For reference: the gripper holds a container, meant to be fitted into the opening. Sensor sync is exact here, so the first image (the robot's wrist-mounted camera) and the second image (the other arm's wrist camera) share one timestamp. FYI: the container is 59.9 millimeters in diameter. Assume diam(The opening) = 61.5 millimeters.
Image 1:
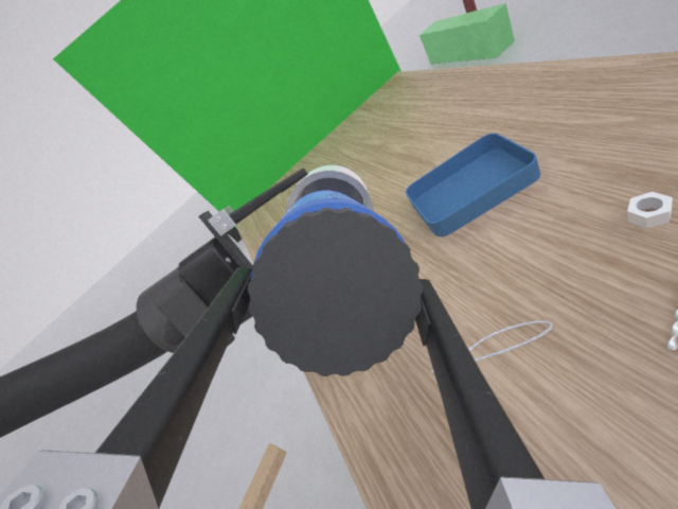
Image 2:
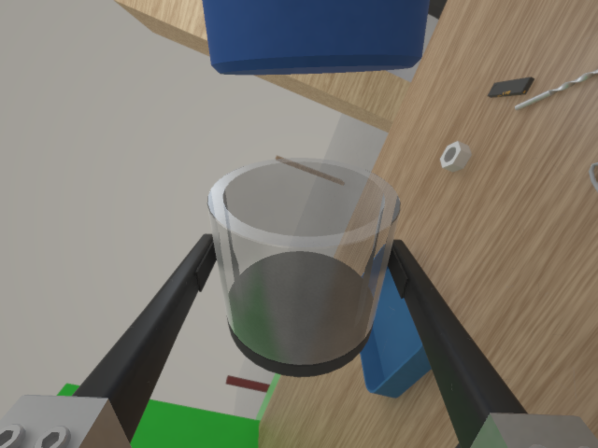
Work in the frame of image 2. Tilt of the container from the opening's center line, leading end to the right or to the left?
right
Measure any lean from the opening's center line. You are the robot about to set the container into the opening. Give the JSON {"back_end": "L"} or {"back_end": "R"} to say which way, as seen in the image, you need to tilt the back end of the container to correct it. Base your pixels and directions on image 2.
{"back_end": "R"}
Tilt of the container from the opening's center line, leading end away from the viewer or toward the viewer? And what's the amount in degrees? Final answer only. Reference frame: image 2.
toward, 7°
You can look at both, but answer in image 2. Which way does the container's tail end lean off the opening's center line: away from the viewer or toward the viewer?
away
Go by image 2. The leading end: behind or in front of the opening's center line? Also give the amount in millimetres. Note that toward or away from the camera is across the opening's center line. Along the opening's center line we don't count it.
in front, 3.1 mm
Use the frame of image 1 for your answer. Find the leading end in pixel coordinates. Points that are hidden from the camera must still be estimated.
(325,233)
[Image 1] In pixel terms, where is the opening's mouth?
(329,215)
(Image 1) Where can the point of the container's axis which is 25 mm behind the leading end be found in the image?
(326,239)
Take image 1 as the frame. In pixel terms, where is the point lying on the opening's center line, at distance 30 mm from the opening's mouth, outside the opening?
(328,224)
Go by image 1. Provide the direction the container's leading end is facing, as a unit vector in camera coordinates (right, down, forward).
[-0.06, -0.22, 0.97]
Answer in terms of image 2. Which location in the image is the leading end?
(314,71)
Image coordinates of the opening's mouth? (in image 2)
(303,190)
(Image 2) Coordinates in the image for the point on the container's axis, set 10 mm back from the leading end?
(314,32)
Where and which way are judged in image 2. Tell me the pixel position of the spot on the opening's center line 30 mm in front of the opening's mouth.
(306,109)
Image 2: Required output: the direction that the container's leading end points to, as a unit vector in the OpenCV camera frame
[0.03, 0.90, 0.44]
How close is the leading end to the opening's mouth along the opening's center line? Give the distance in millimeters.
41.7 mm
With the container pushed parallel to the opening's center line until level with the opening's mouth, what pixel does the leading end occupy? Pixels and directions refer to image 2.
(309,194)
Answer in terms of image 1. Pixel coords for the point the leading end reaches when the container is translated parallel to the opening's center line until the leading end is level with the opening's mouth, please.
(328,219)
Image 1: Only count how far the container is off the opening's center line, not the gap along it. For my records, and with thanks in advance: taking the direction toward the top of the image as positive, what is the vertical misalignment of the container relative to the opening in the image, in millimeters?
-3.4 mm
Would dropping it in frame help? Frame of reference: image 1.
No
